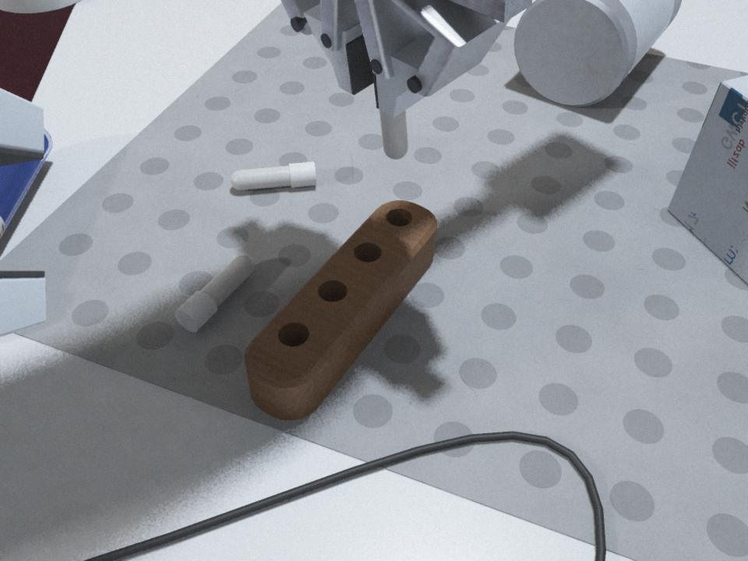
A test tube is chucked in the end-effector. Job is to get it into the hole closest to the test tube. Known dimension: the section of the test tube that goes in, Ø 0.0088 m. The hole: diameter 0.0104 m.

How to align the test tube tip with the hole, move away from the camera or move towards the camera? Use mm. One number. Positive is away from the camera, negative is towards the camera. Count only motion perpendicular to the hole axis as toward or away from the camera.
+2.8
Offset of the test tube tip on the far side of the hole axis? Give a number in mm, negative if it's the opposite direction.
-2.8
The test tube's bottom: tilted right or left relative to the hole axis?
Right
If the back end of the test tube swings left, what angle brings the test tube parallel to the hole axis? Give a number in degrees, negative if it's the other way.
-6
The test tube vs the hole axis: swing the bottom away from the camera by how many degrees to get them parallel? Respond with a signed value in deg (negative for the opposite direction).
-3
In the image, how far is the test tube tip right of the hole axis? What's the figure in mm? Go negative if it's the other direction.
-2.1
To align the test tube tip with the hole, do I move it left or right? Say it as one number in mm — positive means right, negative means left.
+2.1
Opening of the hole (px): (399, 217)
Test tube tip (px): (396, 156)
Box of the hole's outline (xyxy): [385, 208, 412, 226]
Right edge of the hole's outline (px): (412, 218)
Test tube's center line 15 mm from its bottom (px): (393, 122)
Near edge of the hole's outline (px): (398, 226)
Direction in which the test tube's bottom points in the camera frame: [0.09, 0.65, 0.75]
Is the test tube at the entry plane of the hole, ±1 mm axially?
No
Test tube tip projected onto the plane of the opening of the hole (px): (393, 221)
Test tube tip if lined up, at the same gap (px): (402, 152)
